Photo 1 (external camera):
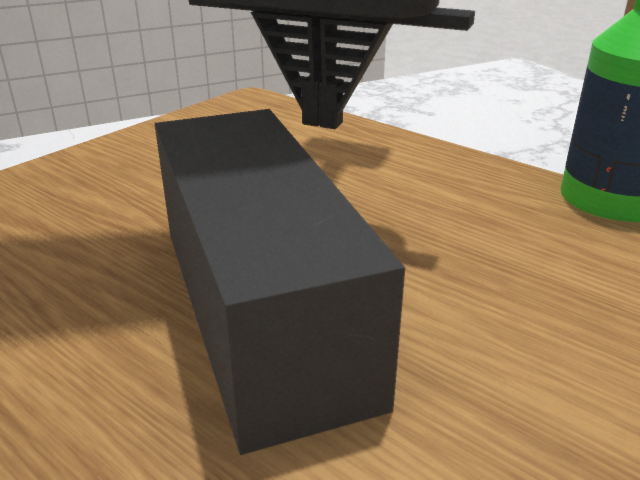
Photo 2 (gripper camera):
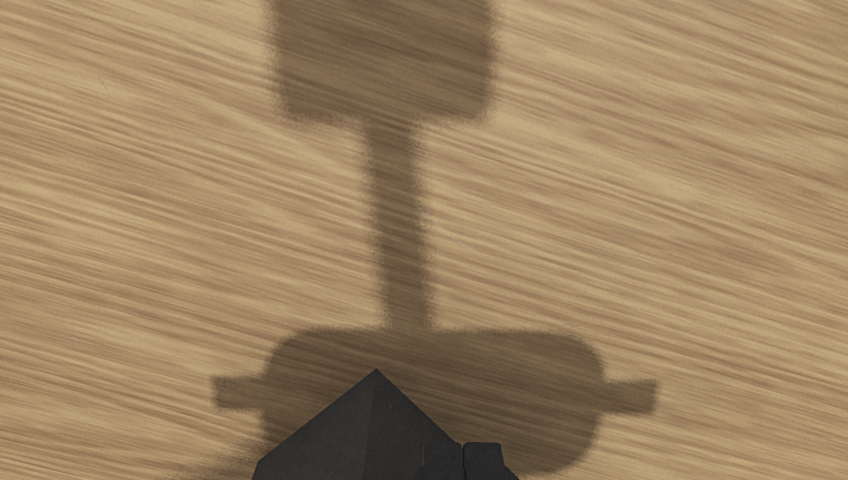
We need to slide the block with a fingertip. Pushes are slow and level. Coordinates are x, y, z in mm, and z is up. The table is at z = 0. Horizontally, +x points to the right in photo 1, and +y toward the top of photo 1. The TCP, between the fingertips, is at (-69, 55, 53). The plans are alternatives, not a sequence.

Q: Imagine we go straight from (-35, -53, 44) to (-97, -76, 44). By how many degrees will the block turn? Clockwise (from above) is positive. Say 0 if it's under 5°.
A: 37

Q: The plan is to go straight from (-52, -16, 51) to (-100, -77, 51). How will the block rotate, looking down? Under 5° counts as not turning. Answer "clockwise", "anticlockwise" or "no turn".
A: clockwise

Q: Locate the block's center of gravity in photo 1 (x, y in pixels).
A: (257, 248)

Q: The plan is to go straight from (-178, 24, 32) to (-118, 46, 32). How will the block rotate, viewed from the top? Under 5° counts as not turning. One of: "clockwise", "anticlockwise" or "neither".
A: clockwise

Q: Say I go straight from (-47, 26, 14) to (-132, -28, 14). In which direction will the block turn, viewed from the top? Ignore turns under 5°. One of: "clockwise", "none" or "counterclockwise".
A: counterclockwise

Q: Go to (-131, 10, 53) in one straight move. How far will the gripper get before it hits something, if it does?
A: About 13 mm

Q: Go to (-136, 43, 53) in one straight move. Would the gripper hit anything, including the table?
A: Yes.
